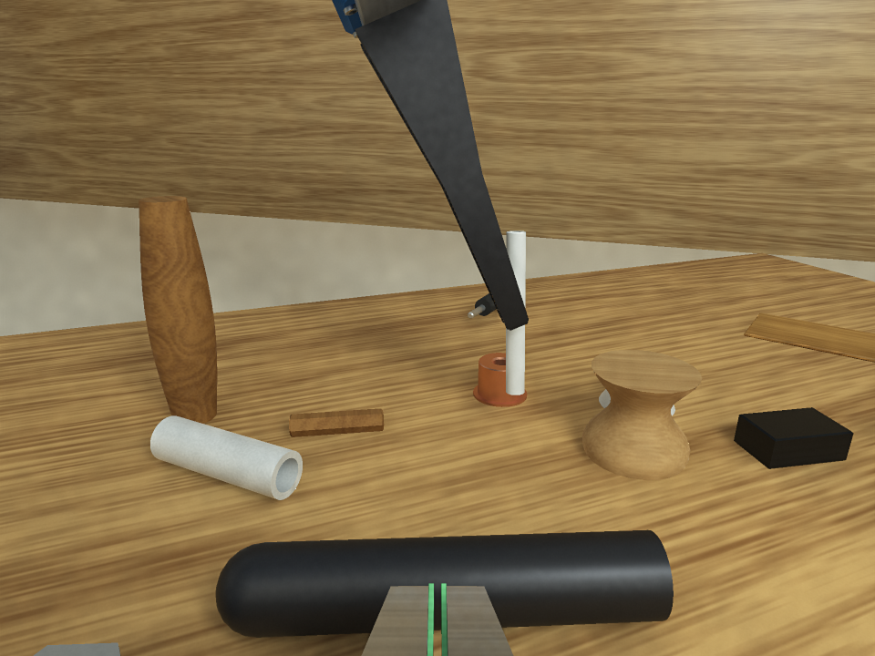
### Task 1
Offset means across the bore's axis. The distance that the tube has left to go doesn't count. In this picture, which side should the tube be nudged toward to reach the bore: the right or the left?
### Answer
It should be nudged toward the left.
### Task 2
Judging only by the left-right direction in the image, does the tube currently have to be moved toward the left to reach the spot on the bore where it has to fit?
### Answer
Yes
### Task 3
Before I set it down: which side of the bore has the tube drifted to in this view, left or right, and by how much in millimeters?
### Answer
Right, 6.3 millimeters
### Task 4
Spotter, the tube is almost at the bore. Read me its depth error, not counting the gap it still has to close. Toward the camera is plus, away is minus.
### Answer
+34.0 mm
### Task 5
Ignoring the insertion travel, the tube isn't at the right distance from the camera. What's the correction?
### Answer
Move it farther from the camera.
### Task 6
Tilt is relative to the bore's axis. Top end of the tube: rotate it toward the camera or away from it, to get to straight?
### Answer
Toward
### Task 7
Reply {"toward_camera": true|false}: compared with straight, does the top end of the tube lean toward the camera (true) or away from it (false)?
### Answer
{"toward_camera": false}
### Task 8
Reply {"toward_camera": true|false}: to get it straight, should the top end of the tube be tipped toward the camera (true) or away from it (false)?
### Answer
{"toward_camera": true}
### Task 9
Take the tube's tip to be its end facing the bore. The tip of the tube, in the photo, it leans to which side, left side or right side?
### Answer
right
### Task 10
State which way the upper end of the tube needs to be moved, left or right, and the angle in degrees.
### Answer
Right, 3 degrees
